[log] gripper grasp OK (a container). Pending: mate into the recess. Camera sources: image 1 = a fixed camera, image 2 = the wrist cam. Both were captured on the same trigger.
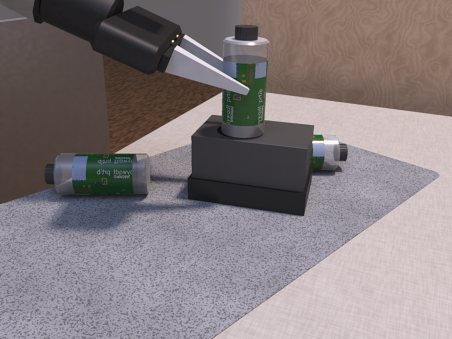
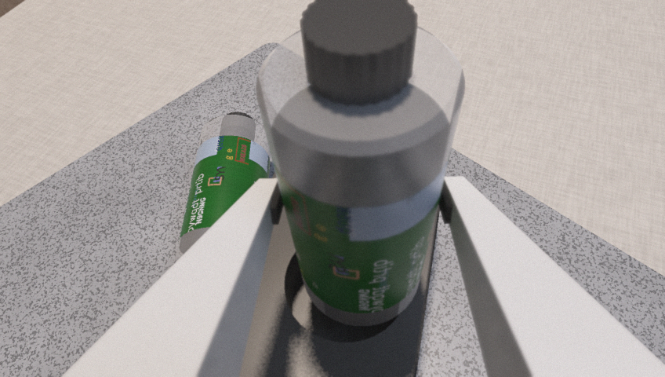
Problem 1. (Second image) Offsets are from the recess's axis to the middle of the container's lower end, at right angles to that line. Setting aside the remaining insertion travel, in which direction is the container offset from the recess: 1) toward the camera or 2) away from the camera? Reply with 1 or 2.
2
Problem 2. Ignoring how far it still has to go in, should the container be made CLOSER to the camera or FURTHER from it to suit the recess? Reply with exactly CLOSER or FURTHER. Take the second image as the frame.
CLOSER
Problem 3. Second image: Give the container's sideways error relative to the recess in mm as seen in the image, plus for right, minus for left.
+5.8 mm
